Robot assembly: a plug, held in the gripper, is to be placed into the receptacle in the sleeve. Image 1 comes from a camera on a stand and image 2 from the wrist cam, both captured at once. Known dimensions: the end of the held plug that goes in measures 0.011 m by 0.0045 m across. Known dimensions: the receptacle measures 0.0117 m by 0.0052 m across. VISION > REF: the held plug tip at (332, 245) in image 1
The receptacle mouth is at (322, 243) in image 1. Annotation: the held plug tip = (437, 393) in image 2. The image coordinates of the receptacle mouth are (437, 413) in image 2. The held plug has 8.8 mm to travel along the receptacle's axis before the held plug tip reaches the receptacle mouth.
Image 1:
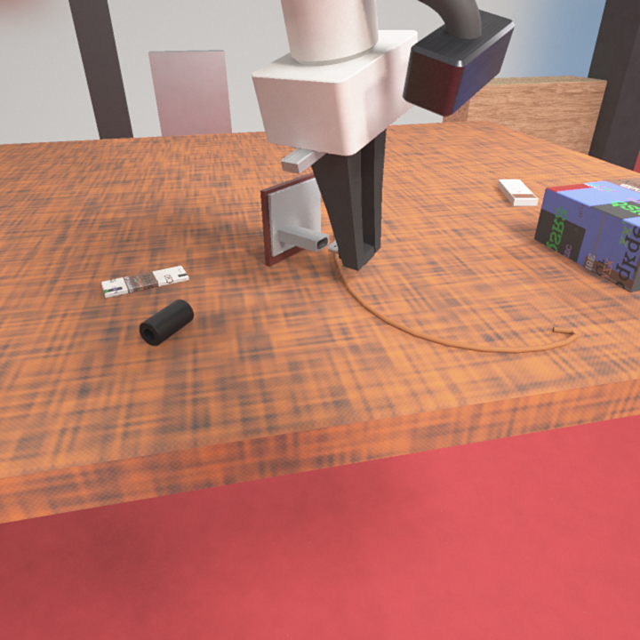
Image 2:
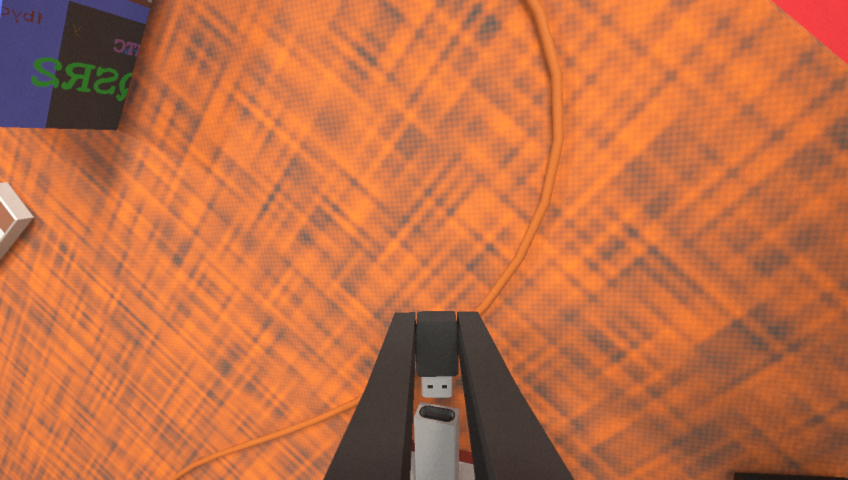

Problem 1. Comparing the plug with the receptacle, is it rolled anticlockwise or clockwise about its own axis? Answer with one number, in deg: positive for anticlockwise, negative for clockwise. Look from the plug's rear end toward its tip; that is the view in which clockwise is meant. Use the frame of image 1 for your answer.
14.8

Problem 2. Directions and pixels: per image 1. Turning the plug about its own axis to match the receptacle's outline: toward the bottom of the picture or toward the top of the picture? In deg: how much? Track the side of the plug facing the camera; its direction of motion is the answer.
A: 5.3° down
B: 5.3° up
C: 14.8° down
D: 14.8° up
D

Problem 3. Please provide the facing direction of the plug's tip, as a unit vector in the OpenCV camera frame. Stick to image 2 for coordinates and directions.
[0.02, 0.97, 0.26]

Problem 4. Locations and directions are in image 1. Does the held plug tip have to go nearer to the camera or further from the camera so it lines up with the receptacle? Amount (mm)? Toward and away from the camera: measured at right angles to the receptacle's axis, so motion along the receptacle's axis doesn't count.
further, 1 mm

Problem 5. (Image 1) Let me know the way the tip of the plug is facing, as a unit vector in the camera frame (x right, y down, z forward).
[-0.79, -0.31, 0.52]

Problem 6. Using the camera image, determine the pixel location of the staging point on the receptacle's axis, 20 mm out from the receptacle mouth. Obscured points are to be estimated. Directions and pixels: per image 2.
(436, 364)

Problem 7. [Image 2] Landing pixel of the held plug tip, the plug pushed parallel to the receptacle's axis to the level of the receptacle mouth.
(437, 414)

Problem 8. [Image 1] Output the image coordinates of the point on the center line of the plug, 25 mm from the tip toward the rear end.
(363, 254)

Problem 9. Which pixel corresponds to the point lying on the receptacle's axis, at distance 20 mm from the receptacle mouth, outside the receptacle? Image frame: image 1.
(346, 250)

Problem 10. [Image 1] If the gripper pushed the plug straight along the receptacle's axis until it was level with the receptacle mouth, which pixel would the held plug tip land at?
(322, 242)

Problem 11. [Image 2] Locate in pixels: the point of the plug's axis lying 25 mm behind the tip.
(436, 329)
